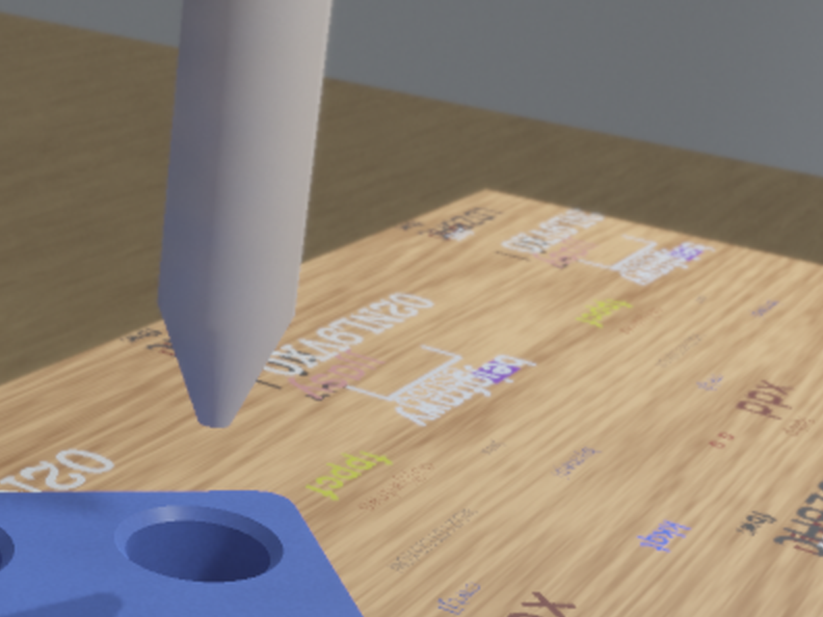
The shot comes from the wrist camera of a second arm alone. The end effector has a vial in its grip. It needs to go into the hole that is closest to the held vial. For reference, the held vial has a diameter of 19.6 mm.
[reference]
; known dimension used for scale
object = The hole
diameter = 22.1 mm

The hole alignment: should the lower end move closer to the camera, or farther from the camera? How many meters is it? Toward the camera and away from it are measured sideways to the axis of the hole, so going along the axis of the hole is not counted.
0.0011 m farther

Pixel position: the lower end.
(214, 421)

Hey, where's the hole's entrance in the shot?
(198, 542)

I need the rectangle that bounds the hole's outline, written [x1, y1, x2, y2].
[126, 510, 271, 576]

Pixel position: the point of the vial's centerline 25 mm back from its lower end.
(231, 256)

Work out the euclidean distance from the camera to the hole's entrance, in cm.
25.3 cm

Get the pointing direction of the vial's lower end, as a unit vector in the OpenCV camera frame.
[-0.08, 0.93, 0.37]

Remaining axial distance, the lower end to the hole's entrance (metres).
0.0202 m

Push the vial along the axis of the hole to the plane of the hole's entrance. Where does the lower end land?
(201, 545)

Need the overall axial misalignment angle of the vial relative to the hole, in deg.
0
